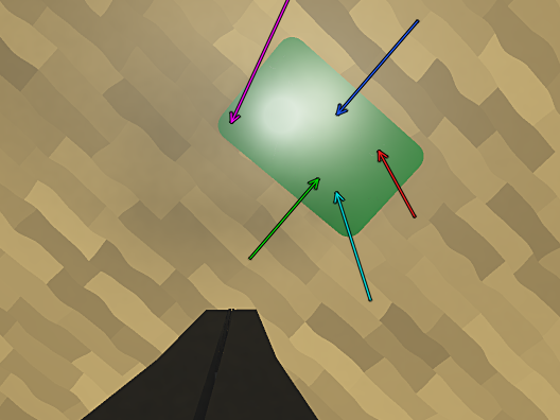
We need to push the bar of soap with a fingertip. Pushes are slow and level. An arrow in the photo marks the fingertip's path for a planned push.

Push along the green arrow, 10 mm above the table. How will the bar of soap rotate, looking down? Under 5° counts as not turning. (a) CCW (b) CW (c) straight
a
